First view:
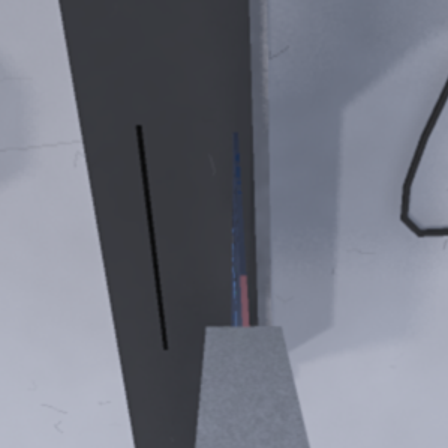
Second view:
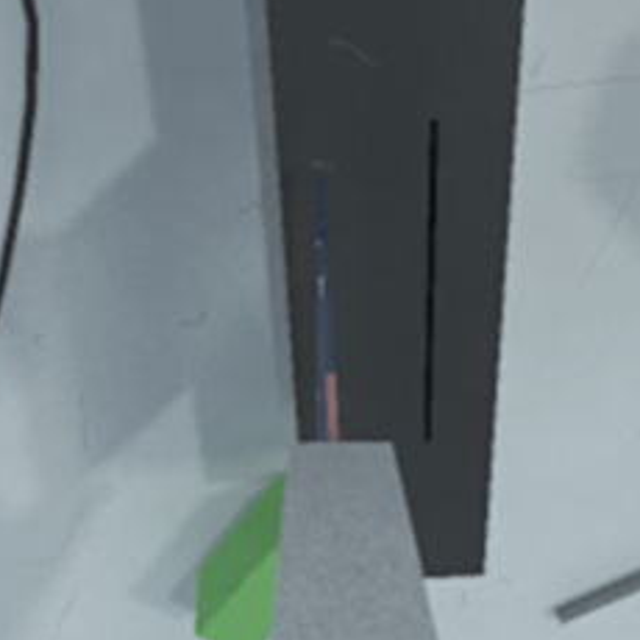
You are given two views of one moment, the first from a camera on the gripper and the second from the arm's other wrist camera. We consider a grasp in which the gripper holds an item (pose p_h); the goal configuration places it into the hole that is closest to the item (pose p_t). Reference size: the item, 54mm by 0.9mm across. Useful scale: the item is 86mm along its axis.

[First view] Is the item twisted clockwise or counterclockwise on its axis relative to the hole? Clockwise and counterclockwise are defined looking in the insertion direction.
clockwise
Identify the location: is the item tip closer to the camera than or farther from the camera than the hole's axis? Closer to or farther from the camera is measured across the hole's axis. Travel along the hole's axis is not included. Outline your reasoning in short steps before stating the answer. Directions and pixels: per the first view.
The first view: tip at (234, 260), hole at (153, 249)
The second view: tip at (320, 352), hole at (430, 297)
Let g be the gap along the axis, d the offset away from the first view's camera, and s the offset to the right in the first view
s ≈ 16.9 mm
In the first view it looks 0.9 mm out along the axis: 0.53 g + 0.84 d - 0.07 s = 0.9
In the second view it looks 4.8 mm out along the axis: 0.52 g - 0.83 d - 0.2 s = 4.8
Solving: g = 9.8 mm, d = -3.7 mm
Final answer: closer
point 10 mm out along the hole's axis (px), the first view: (151, 275)
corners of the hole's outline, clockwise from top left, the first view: (136, 130), (142, 130), (168, 346), (162, 346)
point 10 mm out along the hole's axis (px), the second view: (435, 333)
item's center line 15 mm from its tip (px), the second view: (322, 412)
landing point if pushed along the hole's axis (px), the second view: (319, 317)
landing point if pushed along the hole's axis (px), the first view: (233, 234)
